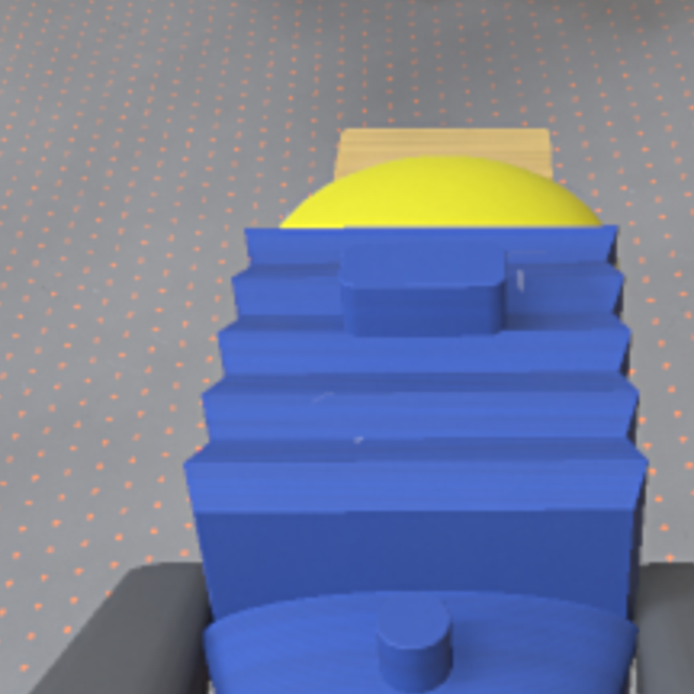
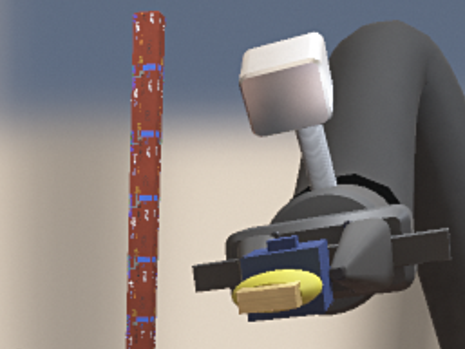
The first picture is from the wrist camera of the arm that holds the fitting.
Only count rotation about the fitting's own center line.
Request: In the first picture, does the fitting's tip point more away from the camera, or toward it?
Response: Away
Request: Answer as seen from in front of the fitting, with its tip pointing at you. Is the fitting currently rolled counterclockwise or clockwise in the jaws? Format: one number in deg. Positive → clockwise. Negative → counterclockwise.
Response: 0
